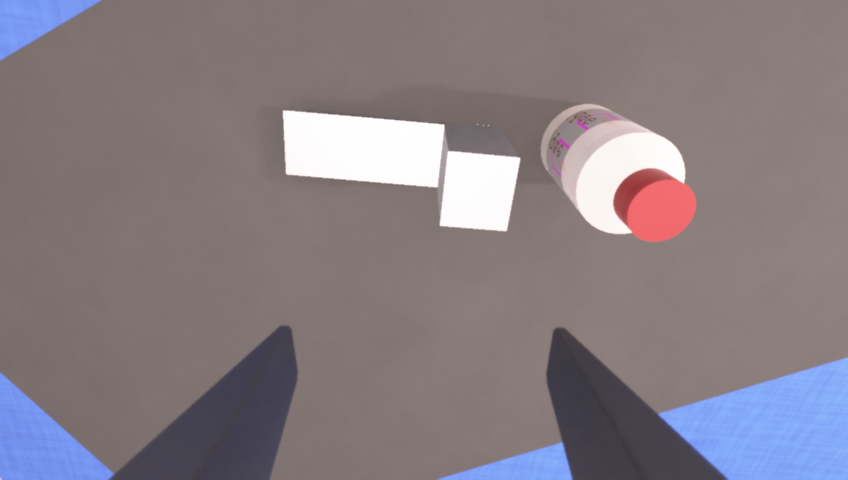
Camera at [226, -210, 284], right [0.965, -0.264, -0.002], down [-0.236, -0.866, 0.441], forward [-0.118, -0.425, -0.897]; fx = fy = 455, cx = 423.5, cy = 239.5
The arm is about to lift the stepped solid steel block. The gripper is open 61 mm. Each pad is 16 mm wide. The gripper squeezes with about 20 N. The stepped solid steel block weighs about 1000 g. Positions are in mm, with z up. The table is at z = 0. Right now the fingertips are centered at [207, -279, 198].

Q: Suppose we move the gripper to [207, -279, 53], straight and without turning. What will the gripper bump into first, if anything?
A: The stepped solid steel block

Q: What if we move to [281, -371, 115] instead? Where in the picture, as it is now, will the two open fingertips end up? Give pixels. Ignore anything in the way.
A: [562, 350] and [692, 351]

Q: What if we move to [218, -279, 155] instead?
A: [361, 254] and [550, 256]

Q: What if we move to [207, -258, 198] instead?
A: [257, 277] and [535, 279]

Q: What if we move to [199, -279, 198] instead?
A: [265, 357] and [517, 359]
